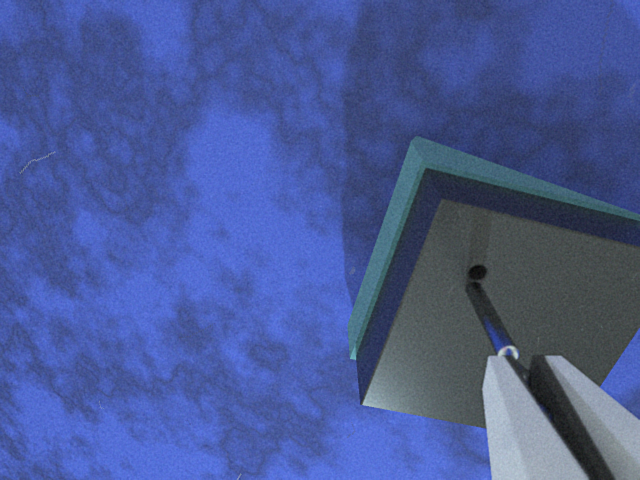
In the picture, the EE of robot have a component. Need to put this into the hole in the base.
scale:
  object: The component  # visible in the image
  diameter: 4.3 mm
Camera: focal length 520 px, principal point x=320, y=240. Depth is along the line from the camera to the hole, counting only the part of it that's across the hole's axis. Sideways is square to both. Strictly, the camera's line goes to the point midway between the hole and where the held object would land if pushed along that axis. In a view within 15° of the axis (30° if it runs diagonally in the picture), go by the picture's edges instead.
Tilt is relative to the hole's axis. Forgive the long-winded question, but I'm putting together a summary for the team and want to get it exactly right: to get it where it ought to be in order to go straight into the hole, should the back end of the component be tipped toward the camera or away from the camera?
Away
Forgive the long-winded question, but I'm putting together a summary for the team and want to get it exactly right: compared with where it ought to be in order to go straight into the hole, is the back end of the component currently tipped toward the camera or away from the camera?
Toward
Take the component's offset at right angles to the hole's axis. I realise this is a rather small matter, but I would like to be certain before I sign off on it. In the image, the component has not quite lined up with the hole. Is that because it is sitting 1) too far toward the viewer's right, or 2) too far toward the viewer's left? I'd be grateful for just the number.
2
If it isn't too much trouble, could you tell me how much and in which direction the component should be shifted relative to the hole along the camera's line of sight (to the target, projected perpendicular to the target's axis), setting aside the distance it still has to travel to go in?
3.2 mm toward the camera
